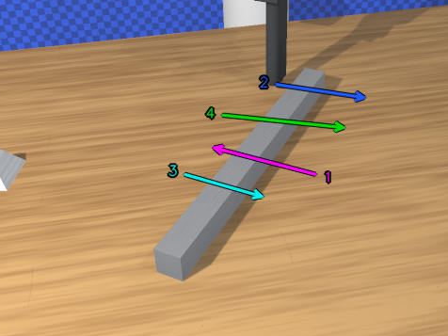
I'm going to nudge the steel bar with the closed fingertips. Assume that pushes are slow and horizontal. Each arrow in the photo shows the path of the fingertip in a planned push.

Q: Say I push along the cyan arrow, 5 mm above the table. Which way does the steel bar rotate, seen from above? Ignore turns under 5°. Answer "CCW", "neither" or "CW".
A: CCW
